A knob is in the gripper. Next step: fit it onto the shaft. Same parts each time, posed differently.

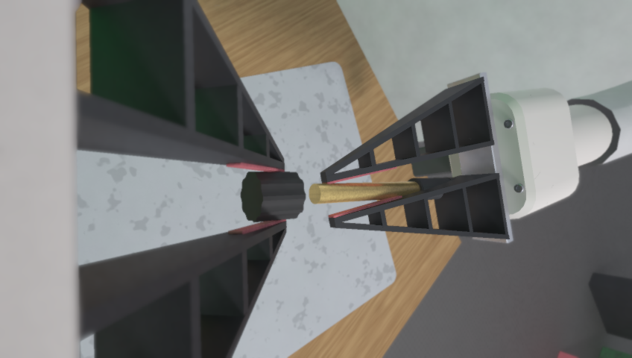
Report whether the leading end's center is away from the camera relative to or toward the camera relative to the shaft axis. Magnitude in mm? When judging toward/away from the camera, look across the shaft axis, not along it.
0.0 mm
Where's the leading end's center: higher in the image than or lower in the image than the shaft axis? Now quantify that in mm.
0.0 mm
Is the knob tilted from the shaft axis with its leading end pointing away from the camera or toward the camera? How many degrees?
0°
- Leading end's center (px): (292, 194)

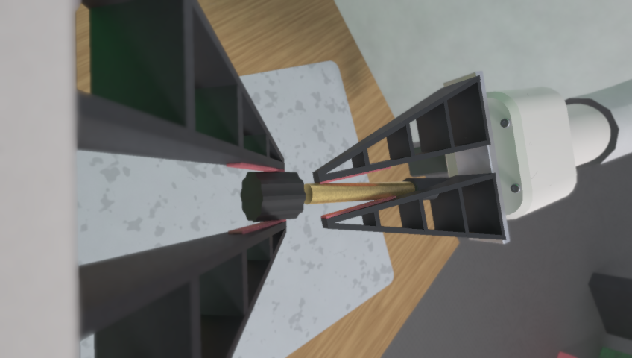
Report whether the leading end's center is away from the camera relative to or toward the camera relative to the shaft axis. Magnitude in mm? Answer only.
0.0 mm
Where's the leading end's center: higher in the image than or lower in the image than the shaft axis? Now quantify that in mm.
0.1 mm lower
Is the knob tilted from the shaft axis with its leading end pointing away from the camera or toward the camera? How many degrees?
0°
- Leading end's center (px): (292, 194)

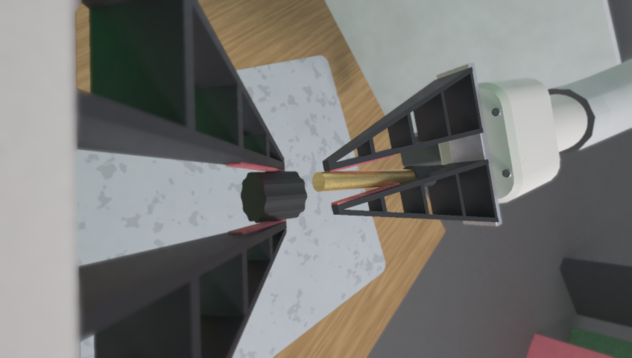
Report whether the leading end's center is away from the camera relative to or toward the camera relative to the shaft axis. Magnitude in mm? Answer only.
0.1 mm toward
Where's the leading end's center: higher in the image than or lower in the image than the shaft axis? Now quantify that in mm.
4.2 mm lower
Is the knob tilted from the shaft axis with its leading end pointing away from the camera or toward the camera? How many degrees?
0°
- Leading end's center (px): (292, 194)

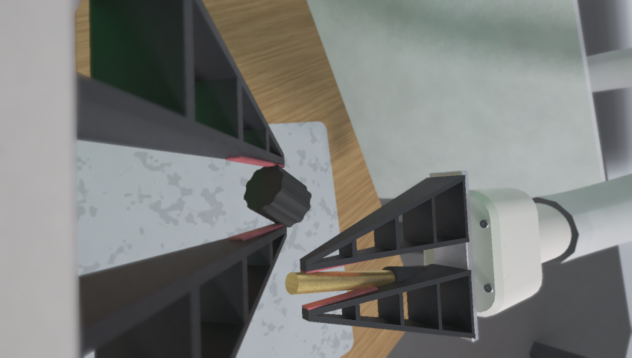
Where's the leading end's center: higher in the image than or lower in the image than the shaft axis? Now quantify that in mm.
29.4 mm higher
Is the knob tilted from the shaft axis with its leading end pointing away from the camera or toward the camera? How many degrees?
12° away
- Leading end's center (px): (292, 205)

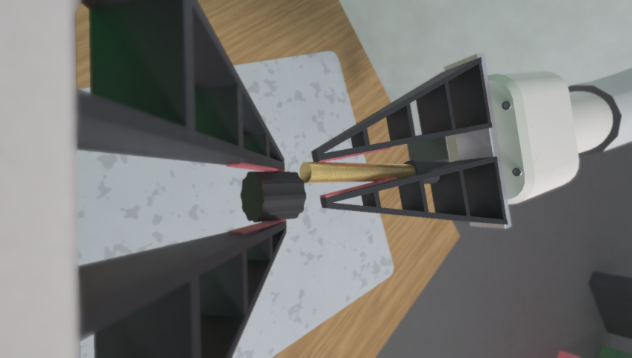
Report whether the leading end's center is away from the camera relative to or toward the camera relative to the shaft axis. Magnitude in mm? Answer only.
1.9 mm away
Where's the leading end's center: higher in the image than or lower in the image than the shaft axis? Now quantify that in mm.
8.5 mm lower
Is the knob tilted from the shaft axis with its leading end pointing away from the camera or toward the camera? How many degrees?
1° away
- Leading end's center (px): (292, 194)

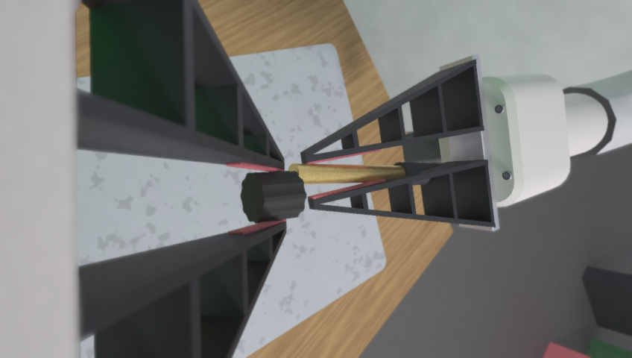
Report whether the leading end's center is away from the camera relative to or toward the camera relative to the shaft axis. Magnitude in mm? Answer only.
1.5 mm toward
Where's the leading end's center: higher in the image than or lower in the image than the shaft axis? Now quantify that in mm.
7.7 mm lower
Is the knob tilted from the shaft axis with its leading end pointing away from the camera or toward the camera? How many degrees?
2° away
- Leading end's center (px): (292, 193)

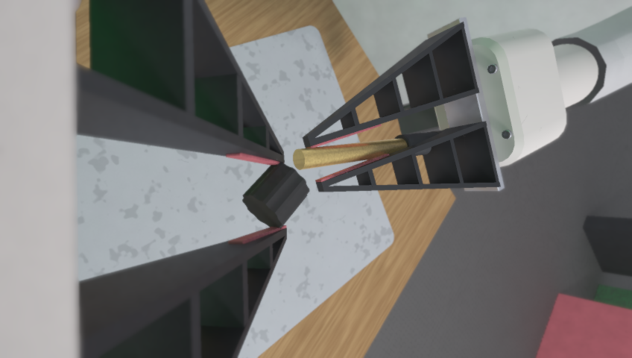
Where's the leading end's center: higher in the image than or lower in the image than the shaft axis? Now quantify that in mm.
7.2 mm lower
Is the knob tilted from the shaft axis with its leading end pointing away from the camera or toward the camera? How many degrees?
1° away
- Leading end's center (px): (290, 179)

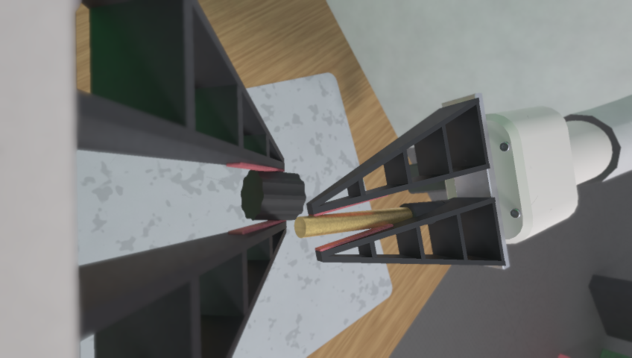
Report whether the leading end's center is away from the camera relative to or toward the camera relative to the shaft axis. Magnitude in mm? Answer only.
0.4 mm away
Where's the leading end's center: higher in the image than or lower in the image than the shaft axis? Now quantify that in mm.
11.9 mm higher
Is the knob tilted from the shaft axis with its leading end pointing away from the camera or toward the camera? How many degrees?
1° away
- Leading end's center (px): (292, 196)
